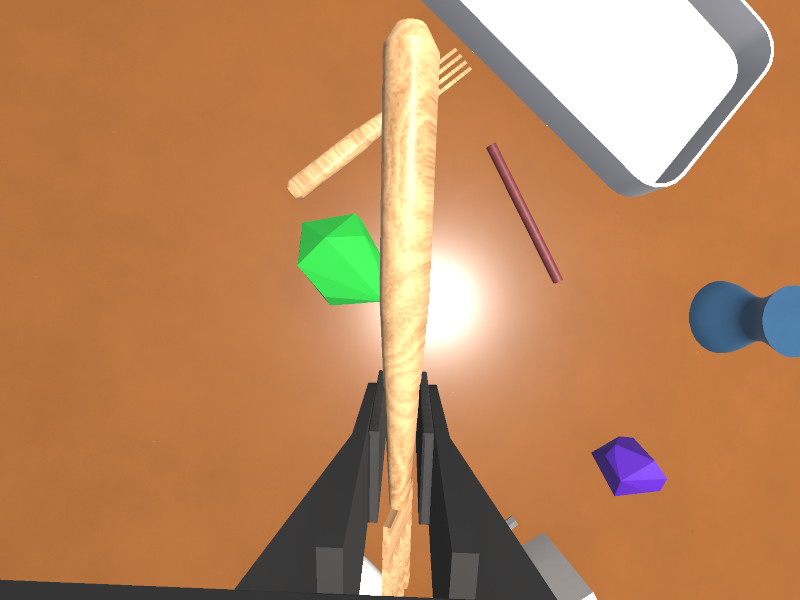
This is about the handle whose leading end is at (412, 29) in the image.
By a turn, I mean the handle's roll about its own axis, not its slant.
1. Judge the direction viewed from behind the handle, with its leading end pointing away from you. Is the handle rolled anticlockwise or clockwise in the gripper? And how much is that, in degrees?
Anticlockwise, 18.4 degrees

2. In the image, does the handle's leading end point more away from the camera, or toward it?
Away
